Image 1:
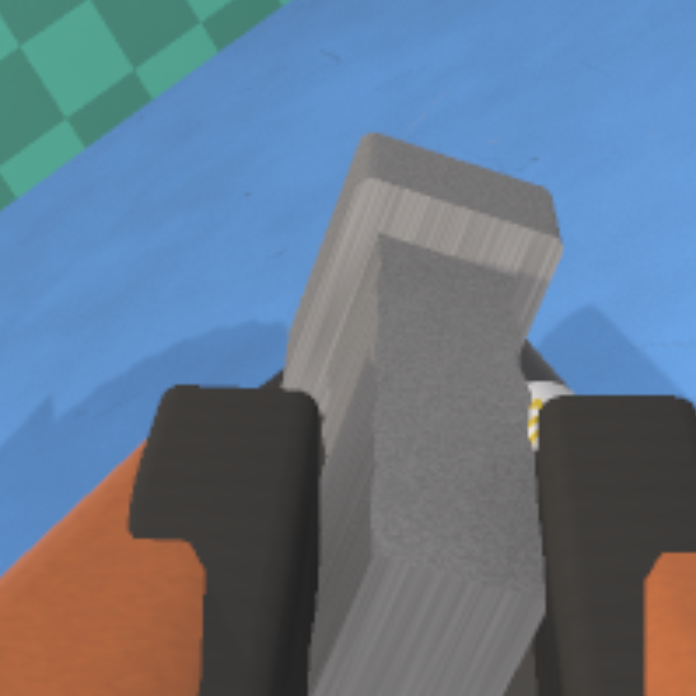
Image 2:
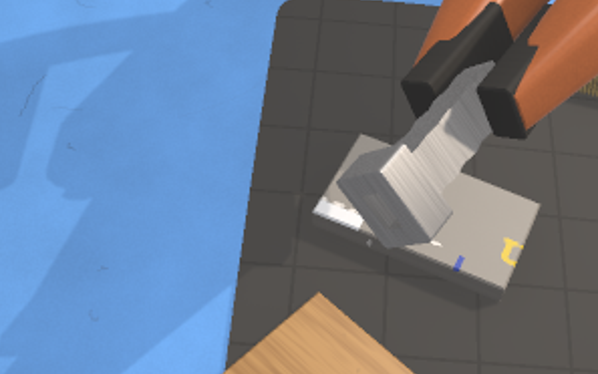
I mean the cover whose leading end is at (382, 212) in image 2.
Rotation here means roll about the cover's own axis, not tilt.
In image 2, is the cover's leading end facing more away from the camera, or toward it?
toward
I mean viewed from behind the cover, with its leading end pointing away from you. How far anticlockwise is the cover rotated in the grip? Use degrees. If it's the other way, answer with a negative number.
-19
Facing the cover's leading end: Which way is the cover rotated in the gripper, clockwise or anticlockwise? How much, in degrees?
19 degrees anticlockwise
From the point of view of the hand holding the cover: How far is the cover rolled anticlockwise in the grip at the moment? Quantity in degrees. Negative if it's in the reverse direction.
-19
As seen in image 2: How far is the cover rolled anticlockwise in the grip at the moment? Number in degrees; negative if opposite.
19
